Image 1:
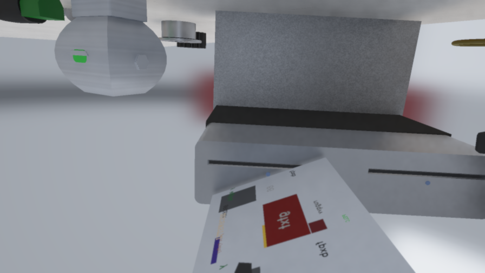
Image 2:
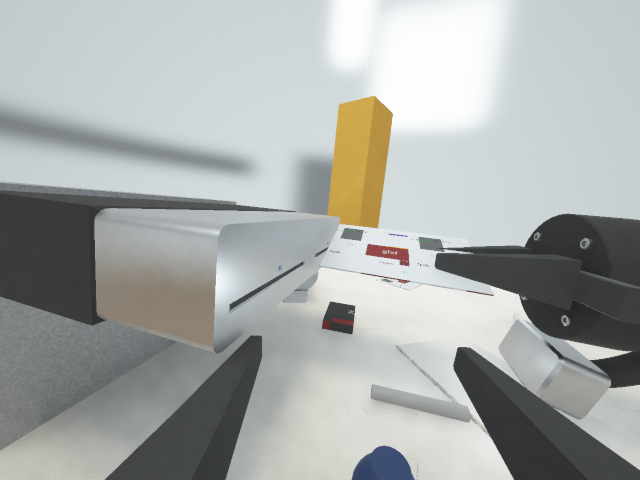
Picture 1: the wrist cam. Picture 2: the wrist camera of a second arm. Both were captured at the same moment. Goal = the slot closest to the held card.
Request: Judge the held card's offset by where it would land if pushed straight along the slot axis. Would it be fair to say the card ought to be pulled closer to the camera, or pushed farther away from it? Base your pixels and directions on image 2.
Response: pushed
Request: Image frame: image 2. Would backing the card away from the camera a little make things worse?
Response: No
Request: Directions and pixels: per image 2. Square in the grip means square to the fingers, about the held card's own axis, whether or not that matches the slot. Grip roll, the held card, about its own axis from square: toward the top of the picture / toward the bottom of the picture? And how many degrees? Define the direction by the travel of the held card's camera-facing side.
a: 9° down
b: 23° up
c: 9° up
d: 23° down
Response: d
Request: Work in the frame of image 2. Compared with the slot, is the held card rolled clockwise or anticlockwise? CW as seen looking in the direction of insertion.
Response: anticlockwise
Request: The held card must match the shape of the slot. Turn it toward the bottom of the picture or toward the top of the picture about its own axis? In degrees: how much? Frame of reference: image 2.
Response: up, 23°
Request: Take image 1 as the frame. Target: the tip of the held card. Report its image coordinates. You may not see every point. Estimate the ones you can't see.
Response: [268, 177]
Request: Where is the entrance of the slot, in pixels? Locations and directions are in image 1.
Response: [268, 165]
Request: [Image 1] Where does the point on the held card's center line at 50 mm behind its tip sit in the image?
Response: [279, 247]
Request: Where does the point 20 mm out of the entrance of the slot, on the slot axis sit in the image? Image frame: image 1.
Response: [272, 184]
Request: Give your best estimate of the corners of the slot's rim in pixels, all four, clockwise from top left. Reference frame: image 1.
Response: [210, 160], [327, 167], [327, 170], [210, 164]
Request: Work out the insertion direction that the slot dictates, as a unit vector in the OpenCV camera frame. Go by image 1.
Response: [0.02, -0.26, 0.96]
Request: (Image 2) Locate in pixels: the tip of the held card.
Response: [330, 242]
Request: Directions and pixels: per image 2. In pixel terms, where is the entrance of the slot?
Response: [327, 249]
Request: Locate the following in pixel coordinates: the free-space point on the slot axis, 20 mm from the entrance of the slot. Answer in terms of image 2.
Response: [357, 253]
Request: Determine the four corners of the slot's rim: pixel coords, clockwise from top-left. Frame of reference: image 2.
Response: [315, 254], [335, 243], [335, 245], [315, 257]
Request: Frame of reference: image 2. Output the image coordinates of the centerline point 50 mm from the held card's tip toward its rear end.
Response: [410, 253]
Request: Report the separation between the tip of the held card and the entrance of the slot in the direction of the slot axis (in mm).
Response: 2.0 mm
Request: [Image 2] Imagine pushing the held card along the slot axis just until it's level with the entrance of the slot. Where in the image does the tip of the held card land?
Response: [328, 241]
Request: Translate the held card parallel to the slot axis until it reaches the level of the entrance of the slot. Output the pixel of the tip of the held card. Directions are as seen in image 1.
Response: [267, 175]
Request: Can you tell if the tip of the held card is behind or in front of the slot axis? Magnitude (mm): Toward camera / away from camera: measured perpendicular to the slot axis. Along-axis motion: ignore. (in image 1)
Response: behind, 4.7 mm
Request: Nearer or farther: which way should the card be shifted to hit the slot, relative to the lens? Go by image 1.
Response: Nearer
